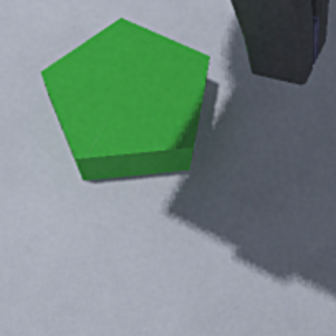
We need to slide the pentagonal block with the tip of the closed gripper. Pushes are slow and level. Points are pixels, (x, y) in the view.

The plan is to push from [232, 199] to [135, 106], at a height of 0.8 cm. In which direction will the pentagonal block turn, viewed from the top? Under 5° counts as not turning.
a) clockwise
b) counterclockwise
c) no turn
c
